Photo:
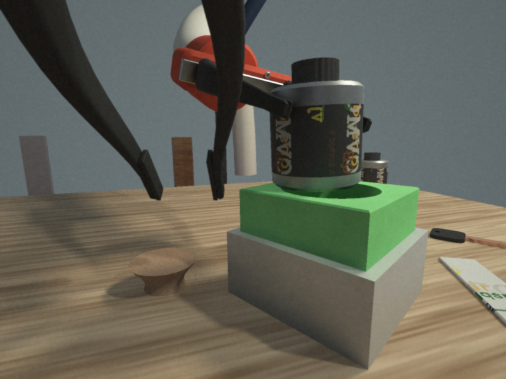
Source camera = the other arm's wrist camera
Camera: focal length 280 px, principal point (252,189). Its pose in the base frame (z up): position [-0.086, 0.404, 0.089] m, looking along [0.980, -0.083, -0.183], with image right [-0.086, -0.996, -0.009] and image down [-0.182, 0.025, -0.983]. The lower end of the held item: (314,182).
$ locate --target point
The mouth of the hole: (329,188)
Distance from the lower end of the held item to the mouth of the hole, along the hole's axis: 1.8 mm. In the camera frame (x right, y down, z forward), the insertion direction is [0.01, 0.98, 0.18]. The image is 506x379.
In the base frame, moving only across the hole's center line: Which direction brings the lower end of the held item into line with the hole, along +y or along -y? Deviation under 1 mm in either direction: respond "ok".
-y
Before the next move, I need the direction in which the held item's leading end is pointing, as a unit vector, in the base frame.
[0.04, -0.04, -1.00]
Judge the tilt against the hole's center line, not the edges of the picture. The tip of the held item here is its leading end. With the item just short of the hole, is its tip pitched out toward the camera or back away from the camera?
Back away from the camera
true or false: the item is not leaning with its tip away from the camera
false
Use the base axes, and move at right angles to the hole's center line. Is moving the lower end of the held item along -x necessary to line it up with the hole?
yes
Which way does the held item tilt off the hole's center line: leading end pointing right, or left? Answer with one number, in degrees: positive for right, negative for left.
2
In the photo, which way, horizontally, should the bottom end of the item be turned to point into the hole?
Left
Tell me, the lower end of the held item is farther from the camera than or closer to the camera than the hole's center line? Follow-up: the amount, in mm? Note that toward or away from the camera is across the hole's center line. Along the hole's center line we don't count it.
Unclear from this view: somewhere between 3.0 mm closer and 11.0 mm farther. I'd look again from closer, or from another side.
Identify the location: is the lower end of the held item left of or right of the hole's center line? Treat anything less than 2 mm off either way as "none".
left
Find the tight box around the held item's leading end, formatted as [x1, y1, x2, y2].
[275, 175, 356, 191]
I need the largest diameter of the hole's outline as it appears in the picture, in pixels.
101
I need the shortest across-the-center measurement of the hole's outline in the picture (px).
17
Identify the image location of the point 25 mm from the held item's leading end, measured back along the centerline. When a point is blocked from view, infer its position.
(314,138)
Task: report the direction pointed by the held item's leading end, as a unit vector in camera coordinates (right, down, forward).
[0.05, 0.97, 0.23]
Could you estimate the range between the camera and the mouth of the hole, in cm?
15.6 cm
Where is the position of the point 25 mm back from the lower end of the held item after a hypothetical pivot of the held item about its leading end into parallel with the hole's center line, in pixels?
(316,137)
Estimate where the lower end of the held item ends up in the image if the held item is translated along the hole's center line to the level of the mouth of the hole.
(314,185)
